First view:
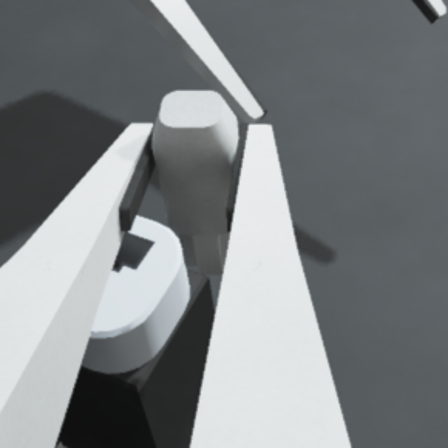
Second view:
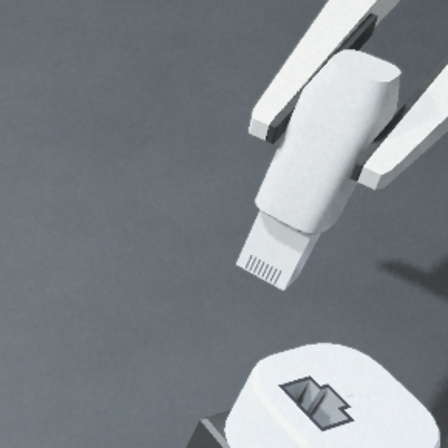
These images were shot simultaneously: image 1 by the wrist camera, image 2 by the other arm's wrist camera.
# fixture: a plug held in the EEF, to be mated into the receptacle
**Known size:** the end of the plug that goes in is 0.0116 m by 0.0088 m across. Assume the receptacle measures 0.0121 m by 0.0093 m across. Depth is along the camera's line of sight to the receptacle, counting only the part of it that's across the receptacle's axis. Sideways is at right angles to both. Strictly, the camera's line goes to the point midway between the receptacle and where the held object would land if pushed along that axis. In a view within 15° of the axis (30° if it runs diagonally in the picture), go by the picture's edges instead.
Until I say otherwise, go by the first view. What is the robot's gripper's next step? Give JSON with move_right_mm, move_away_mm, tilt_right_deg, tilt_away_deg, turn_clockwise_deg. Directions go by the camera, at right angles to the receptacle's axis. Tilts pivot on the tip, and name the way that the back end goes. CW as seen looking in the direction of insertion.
{"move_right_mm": -19.9, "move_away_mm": 18.7, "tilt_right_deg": 0, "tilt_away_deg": 0, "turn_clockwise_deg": 23}
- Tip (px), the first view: (212, 254)
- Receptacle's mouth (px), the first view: (120, 246)
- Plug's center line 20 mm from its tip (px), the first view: (204, 195)
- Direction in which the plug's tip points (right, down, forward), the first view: [0.00, 0.70, 0.71]
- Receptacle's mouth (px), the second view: (315, 402)
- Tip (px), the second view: (266, 271)
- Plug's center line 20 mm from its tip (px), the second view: (306, 189)
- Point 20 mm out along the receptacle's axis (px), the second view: (362, 330)
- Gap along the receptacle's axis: 1.3 cm
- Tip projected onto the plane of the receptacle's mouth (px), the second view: (243, 319)
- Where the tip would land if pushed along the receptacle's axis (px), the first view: (217, 289)

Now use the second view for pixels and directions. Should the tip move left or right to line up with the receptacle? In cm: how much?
2.2 cm right

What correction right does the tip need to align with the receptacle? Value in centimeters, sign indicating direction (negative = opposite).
2.2

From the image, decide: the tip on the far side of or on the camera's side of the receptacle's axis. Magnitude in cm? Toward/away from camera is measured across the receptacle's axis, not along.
1.6 cm to the far side
